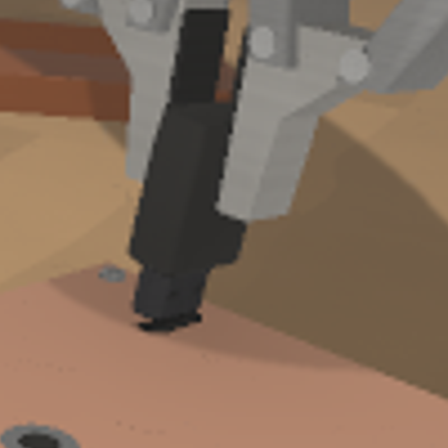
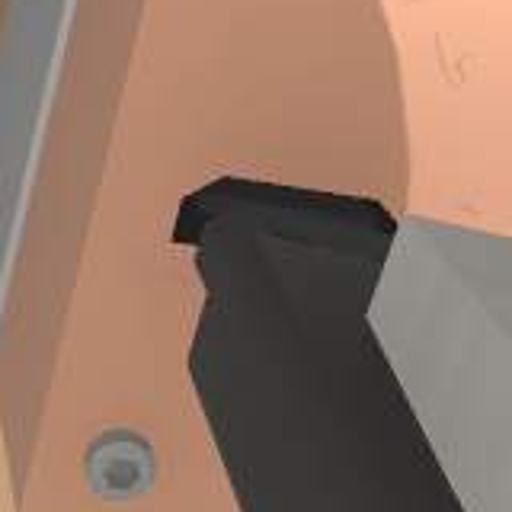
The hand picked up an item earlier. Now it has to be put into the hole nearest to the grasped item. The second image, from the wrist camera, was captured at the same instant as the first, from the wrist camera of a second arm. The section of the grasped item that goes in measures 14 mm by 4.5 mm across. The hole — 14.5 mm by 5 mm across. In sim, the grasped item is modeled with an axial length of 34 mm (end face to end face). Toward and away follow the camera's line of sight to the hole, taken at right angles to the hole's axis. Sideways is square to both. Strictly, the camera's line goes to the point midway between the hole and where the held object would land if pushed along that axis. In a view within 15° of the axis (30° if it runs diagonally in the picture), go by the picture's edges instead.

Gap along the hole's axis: 2.2 mm
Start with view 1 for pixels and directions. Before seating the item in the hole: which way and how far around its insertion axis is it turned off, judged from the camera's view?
clockwise 3.4°
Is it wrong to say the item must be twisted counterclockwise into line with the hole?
No
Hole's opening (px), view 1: (171, 322)
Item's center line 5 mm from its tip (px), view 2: (338, 296)
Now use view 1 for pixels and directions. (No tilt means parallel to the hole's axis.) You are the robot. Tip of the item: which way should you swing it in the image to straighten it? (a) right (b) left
a
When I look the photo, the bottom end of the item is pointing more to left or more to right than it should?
left
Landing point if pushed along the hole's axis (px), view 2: (301, 230)
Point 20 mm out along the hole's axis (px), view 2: (414, 455)
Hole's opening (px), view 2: (291, 223)
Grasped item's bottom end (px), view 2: (312, 251)
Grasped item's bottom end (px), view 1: (169, 309)
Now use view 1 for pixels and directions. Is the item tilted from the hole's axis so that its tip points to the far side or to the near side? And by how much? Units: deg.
0.9 deg to the far side
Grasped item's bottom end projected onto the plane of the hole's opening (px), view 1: (167, 322)
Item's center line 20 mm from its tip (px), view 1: (198, 195)
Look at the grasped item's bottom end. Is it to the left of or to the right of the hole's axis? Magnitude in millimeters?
0.7 mm left
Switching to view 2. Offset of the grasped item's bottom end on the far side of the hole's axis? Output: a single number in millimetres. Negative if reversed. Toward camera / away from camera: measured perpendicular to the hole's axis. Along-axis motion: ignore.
+0.7
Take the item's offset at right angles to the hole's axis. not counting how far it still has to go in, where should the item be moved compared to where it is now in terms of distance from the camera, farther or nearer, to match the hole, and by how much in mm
nearer, 0.7 mm
